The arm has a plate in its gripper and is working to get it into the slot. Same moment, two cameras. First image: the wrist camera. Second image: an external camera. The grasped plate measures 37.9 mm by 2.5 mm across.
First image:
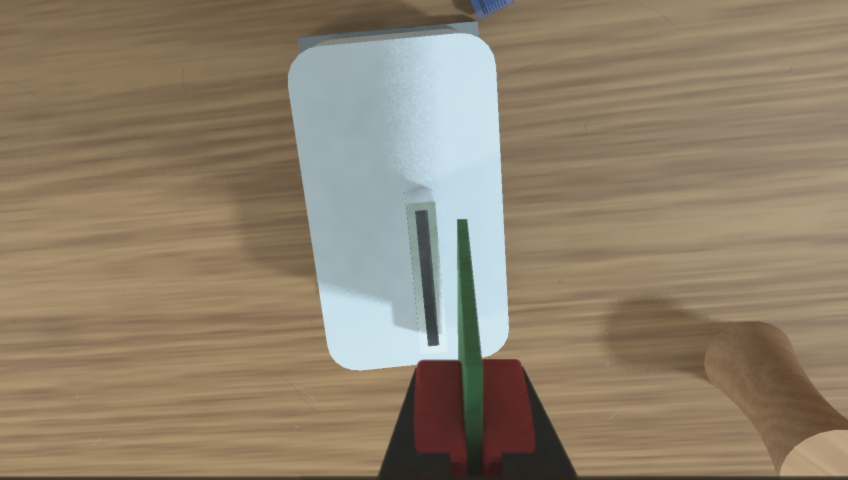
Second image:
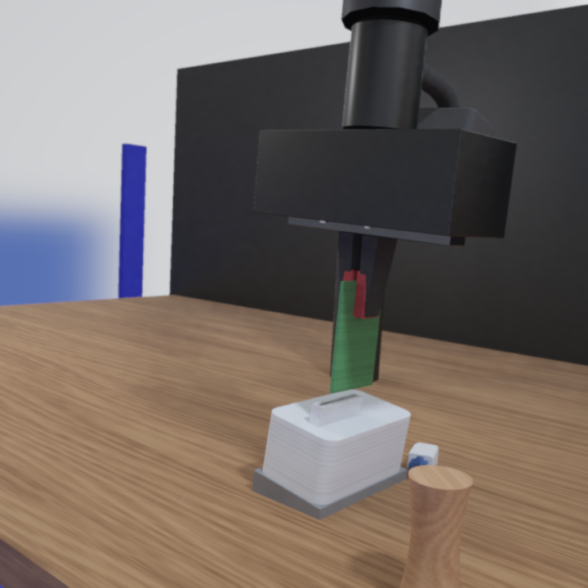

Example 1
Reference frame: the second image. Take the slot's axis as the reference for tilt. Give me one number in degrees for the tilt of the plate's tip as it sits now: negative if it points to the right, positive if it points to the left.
-4°
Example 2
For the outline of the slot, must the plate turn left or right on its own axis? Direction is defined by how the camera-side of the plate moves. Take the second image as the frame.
Right
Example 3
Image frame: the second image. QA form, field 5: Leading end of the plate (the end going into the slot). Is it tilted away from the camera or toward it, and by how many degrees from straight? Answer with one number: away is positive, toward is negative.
-3°
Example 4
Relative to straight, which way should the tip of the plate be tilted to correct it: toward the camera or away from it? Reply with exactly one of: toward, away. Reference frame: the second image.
away
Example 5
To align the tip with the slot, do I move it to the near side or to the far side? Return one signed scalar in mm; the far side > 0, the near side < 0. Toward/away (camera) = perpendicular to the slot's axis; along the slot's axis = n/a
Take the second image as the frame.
4
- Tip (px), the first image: (462, 291)
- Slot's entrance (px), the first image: (427, 280)
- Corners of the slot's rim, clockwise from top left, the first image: (414, 211), (427, 209), (439, 345), (427, 346)
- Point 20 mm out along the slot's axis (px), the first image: (432, 313)
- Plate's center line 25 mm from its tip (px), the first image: (465, 340)
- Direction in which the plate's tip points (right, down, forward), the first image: [0.03, -0.34, 0.94]
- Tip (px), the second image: (351, 388)
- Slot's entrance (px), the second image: (338, 399)
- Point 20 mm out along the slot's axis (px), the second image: (343, 369)
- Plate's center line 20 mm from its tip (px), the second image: (354, 357)
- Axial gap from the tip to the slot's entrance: 10 mm
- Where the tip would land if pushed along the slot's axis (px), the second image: (348, 404)
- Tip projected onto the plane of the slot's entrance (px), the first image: (458, 276)
